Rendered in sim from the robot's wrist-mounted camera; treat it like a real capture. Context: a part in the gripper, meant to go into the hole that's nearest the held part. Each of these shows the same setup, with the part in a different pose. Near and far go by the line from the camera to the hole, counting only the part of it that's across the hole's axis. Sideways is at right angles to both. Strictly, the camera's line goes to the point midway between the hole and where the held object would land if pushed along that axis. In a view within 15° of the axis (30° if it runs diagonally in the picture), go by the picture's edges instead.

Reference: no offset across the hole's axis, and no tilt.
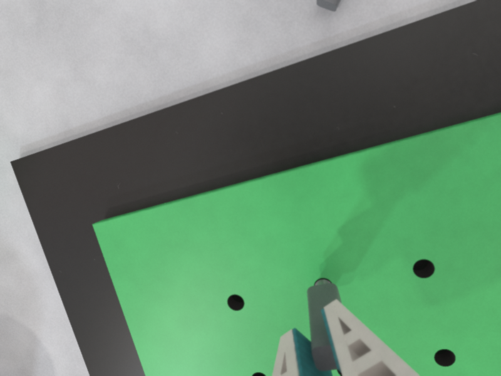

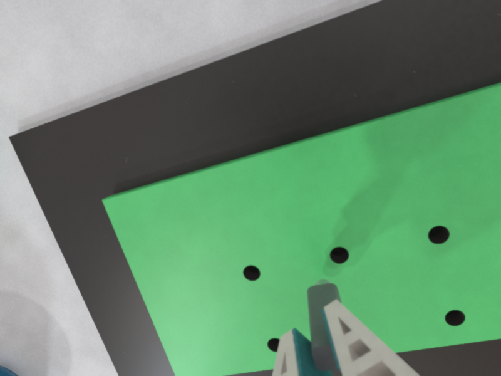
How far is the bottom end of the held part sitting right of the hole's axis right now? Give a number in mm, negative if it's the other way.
-8
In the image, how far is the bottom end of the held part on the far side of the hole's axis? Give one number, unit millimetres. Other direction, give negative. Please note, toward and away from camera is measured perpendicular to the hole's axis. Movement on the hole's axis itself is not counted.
10
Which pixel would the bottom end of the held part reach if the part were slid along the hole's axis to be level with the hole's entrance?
(322, 278)
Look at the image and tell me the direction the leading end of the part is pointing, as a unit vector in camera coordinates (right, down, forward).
[0.19, -0.16, 0.97]

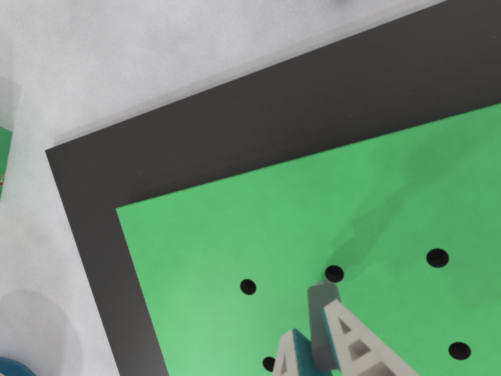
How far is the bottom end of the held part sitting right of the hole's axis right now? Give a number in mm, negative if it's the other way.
-4
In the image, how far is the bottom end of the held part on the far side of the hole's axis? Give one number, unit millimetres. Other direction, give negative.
5
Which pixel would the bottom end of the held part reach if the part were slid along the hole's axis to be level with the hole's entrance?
(323, 283)
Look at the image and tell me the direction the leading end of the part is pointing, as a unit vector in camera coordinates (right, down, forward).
[0.19, -0.16, 0.97]

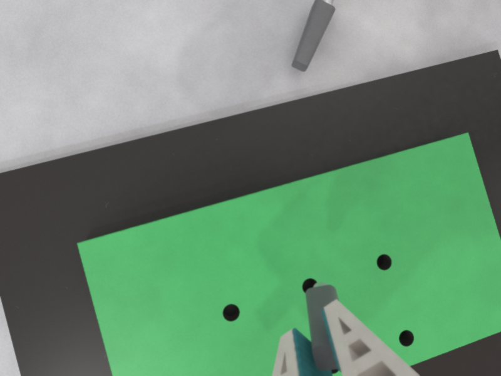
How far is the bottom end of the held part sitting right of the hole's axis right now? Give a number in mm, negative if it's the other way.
-1
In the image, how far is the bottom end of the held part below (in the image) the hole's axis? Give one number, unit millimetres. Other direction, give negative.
-3
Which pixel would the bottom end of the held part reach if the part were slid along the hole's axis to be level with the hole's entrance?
(307, 279)
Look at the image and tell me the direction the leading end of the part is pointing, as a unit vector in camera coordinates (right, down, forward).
[0.17, -0.13, 0.98]

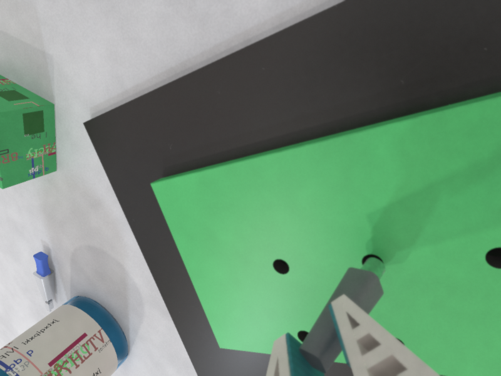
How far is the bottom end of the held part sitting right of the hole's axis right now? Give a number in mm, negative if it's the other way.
1
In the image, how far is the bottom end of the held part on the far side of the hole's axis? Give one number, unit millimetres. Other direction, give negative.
-1
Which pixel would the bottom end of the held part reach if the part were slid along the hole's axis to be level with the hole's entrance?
(376, 261)
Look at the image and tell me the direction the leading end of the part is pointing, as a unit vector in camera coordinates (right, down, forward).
[0.65, -0.52, 0.55]

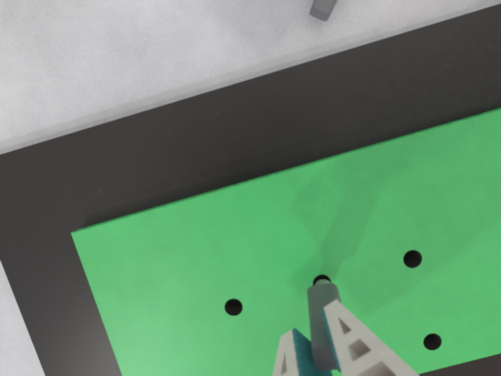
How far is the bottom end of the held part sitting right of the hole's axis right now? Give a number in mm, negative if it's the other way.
0
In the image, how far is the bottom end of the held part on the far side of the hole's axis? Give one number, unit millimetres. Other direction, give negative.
0
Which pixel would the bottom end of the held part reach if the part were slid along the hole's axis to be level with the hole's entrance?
(321, 283)
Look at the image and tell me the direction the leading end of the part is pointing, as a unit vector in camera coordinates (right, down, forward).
[0.19, -0.16, 0.97]

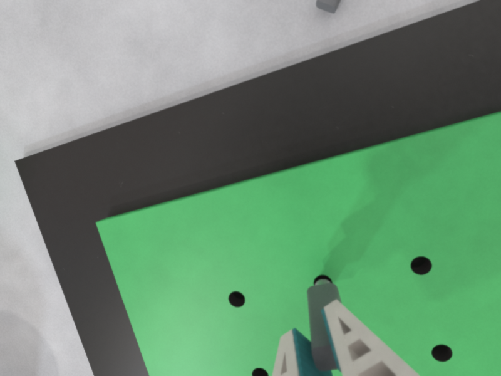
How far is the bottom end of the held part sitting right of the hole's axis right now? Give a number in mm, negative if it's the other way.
0
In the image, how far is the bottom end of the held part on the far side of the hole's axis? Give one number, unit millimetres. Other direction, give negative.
0
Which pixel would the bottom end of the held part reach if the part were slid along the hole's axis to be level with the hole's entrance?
(323, 283)
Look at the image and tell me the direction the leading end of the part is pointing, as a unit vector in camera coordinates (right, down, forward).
[0.19, -0.17, 0.97]
